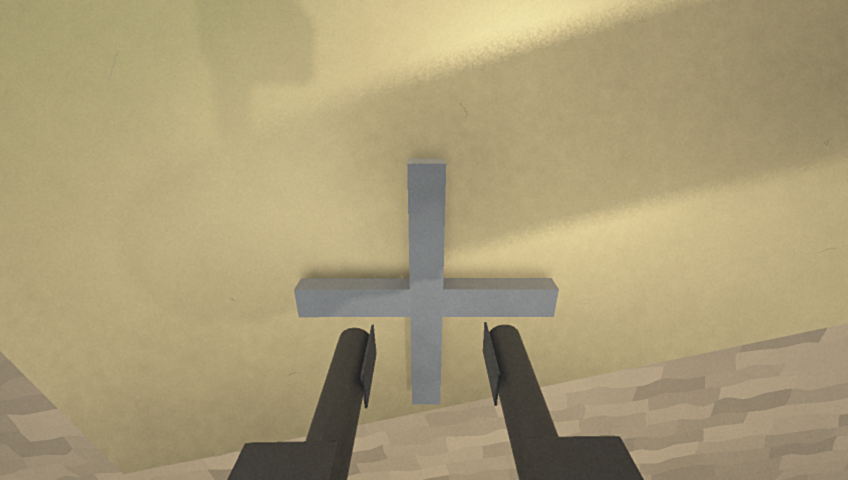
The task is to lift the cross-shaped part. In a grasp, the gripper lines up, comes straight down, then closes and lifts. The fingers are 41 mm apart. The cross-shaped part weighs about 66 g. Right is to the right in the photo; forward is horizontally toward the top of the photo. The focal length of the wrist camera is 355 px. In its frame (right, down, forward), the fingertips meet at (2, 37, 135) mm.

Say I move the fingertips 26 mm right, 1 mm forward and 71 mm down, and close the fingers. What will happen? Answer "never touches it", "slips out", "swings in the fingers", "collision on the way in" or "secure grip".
collision on the way in

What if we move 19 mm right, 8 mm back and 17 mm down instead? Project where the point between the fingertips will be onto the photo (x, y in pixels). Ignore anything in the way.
(471, 326)

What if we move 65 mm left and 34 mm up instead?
(208, 416)

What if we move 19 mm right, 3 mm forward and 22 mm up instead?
(488, 377)

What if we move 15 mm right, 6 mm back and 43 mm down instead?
(458, 289)

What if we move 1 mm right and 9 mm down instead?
(431, 323)

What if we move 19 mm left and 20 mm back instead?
(381, 376)

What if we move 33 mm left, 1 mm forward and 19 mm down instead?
(352, 307)

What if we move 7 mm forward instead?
(429, 322)
